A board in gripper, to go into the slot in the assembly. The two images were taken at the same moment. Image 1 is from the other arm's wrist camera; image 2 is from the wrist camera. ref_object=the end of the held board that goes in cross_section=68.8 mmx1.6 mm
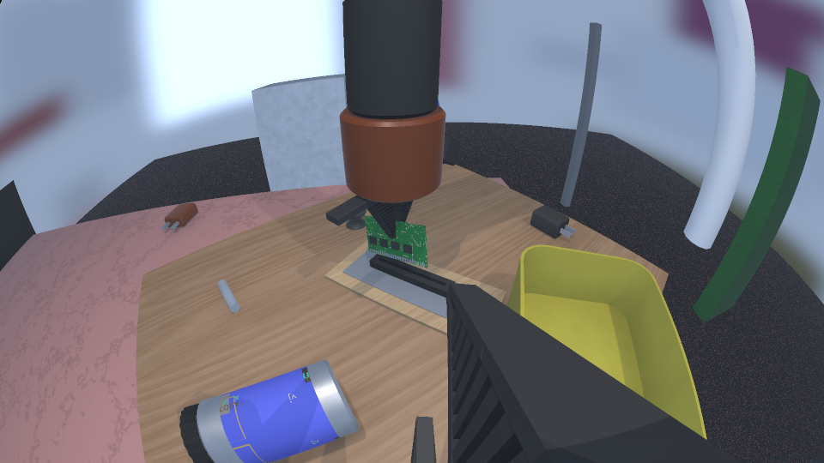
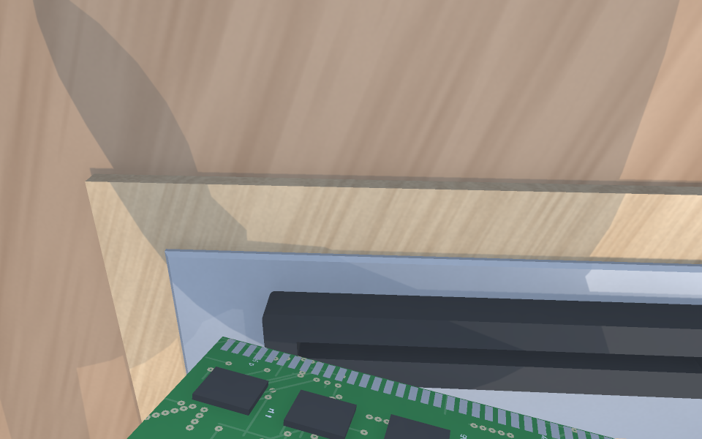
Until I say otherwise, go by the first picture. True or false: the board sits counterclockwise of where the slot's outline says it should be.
False.
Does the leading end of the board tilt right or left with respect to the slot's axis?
right
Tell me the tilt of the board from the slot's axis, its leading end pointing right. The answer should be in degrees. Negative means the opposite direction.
3
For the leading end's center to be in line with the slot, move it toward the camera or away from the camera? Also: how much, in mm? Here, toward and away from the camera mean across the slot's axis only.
toward, 7.7 mm
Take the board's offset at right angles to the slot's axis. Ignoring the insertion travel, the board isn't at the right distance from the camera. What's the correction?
Bring it closer to the camera.
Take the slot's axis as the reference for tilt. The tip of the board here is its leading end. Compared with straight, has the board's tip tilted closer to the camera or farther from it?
Closer to the camera.
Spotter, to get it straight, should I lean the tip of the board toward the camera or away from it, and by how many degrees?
Away from the camera, 14°
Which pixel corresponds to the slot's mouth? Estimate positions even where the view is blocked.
[410, 271]
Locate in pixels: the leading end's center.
[396, 259]
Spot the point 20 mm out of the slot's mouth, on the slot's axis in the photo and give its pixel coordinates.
[410, 253]
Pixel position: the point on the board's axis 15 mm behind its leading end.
[394, 243]
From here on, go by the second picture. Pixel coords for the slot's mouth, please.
[498, 357]
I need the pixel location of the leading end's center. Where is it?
[416, 390]
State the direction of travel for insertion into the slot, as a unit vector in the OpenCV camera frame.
[0.06, -0.45, 0.89]
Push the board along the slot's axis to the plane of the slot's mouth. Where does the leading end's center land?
[414, 356]
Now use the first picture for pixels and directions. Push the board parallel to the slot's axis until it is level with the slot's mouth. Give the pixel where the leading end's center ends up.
[396, 266]
